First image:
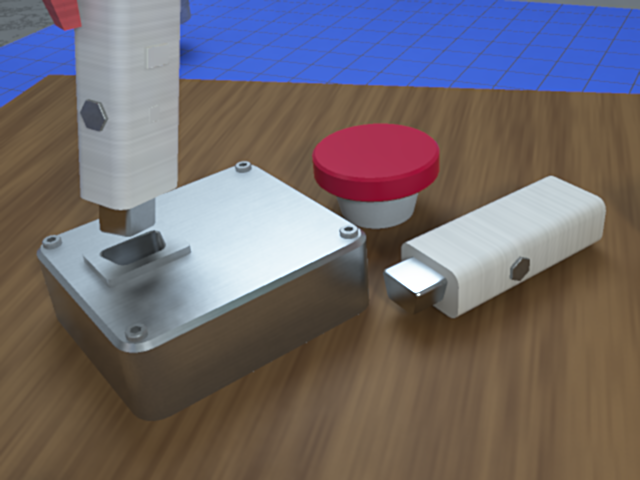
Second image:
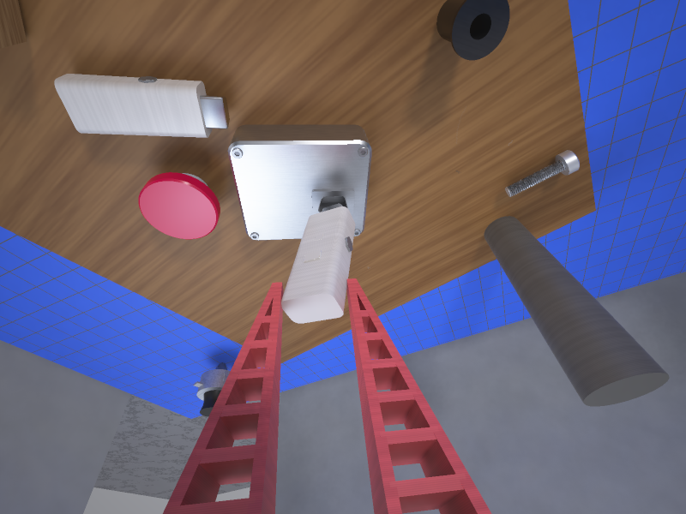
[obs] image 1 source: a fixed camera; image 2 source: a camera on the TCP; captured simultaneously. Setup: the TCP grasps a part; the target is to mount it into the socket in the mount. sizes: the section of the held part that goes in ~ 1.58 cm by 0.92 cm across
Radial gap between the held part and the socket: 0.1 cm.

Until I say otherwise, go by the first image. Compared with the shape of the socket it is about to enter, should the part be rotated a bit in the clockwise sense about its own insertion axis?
Yes

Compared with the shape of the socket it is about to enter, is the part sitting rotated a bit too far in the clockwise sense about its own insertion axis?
No

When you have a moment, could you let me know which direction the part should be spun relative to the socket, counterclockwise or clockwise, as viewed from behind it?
Clockwise

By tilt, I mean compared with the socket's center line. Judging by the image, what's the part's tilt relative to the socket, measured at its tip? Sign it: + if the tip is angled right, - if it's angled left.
-11°

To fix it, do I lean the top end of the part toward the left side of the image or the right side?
Left side

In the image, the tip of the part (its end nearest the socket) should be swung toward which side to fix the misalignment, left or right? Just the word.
right

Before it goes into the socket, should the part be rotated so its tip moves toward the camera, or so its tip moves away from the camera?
It should be rotated so its tip moves away from the camera.

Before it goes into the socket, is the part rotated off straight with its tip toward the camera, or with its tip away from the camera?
It's rotated with its tip toward the camera.

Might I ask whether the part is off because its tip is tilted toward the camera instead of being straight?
Yes
